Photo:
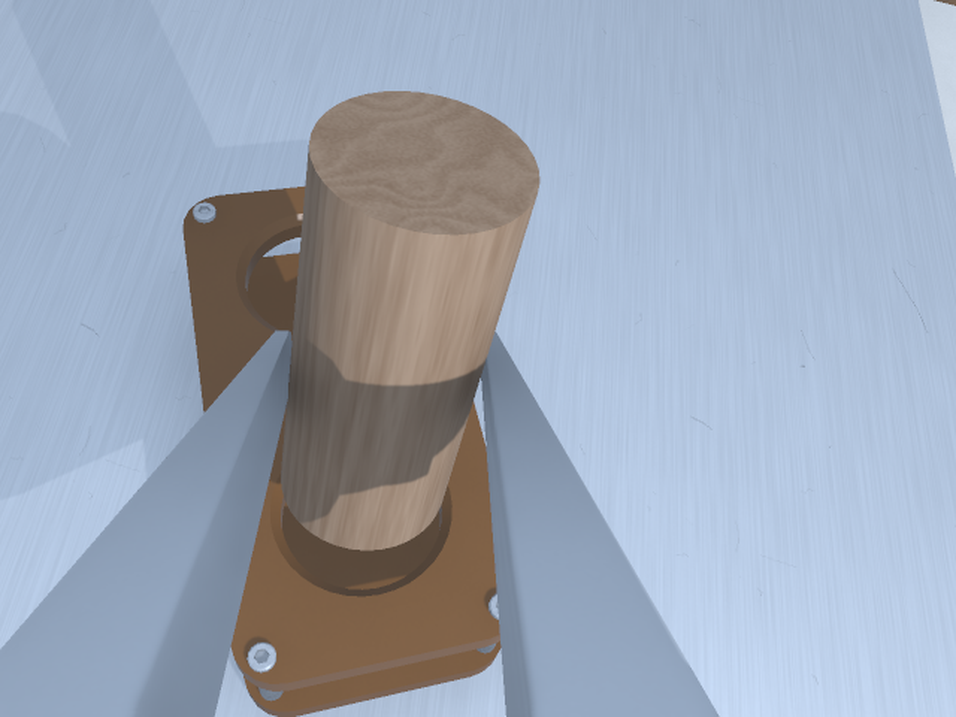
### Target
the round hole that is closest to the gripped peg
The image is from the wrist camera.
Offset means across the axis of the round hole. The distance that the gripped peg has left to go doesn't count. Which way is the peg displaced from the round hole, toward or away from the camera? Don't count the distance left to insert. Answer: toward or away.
away

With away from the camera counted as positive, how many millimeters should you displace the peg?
-1 mm

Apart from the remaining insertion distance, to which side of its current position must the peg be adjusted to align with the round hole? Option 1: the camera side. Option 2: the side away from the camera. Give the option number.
1

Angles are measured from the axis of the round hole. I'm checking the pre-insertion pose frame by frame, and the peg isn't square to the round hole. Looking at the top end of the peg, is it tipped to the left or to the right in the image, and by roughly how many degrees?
To the right, about 5°

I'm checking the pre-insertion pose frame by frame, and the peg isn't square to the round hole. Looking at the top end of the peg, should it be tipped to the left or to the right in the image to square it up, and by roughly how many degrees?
To the left, about 5°

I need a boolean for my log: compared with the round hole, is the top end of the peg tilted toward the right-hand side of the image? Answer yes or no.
yes

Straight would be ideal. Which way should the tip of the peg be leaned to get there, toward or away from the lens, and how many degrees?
Away from the lens, 11°

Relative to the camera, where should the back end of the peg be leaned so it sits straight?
Toward the camera
